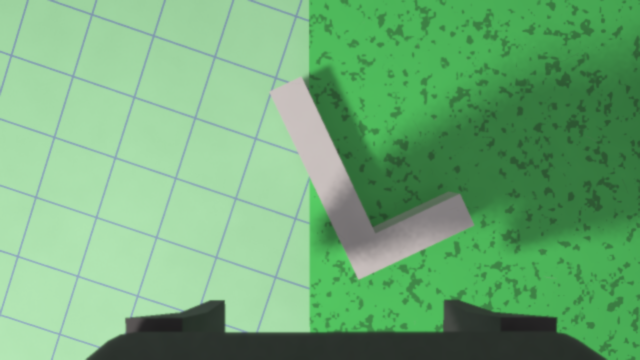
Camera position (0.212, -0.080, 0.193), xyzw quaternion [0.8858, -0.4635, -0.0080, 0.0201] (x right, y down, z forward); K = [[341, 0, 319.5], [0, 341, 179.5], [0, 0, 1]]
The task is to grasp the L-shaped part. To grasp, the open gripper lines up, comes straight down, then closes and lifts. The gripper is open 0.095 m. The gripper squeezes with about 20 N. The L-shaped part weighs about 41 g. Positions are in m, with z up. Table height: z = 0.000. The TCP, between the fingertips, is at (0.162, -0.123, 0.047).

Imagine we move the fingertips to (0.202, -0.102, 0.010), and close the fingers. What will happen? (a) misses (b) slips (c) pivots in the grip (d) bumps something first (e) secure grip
d
